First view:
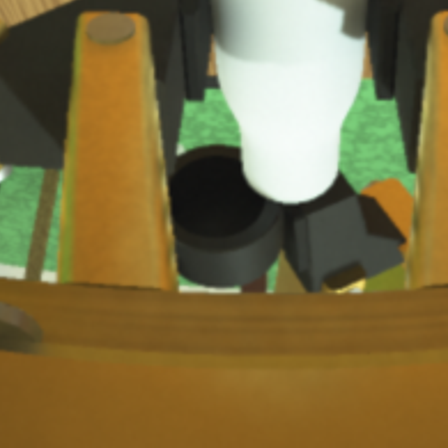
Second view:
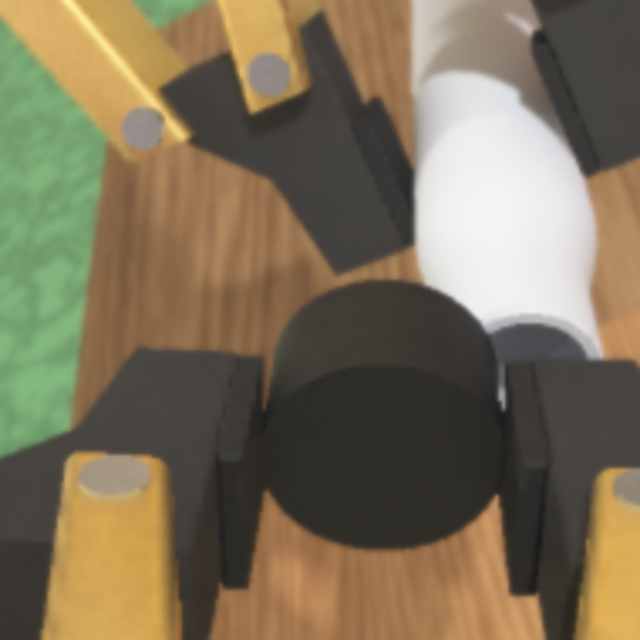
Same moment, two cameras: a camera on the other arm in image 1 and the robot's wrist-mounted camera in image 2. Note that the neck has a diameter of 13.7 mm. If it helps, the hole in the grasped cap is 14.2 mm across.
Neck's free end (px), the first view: (290, 164)
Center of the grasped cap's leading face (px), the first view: (215, 195)
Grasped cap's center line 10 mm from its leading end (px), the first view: (220, 228)
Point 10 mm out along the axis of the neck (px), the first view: (291, 198)
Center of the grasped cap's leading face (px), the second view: (384, 371)
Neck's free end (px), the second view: (525, 377)
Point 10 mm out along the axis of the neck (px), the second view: (535, 452)
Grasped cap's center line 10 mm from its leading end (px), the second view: (382, 446)
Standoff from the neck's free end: 0.1 mm
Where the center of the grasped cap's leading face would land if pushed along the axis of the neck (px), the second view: (384, 370)
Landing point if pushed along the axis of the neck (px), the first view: (215, 195)
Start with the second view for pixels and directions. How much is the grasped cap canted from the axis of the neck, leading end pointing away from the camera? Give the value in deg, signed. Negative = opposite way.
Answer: 0
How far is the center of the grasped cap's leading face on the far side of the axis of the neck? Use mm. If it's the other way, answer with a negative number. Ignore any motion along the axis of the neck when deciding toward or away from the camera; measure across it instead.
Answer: -1.6
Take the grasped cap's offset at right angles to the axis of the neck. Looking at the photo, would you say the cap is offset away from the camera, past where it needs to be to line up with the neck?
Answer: No
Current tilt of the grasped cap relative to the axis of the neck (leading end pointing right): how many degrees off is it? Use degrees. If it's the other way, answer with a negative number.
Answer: 0
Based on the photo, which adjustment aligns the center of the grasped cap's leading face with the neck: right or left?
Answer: Right
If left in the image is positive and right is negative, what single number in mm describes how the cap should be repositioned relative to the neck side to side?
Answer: -11.8 mm
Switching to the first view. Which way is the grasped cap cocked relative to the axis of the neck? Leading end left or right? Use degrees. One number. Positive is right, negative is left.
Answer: 0
